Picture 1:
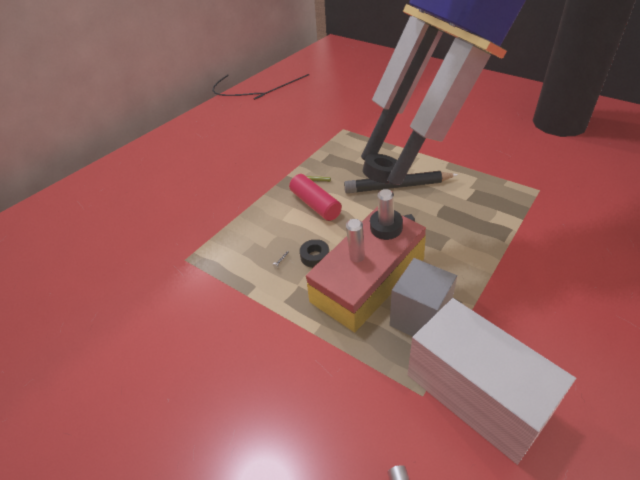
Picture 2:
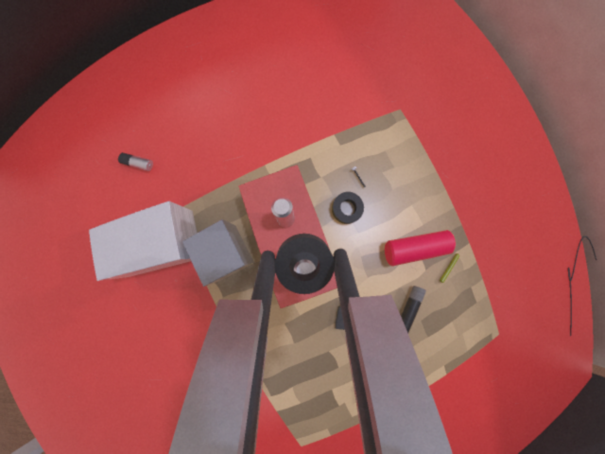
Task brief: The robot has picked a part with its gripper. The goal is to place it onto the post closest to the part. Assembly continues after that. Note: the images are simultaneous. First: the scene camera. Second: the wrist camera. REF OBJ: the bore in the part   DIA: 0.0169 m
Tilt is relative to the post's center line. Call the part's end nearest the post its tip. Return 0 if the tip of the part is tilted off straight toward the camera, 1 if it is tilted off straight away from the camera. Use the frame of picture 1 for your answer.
0

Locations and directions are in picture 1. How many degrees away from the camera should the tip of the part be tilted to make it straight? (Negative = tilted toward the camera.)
13°

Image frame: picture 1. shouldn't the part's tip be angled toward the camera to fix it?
no

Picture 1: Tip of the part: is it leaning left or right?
Left.

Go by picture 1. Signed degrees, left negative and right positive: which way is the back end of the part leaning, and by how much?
+15°

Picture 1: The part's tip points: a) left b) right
a

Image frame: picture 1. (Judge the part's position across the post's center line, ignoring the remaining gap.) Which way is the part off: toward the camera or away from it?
Toward the camera, 3.5 mm.

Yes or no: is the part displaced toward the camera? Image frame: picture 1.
Yes

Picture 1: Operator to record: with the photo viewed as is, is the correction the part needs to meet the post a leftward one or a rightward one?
Rightward

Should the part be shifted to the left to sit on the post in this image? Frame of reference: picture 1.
No
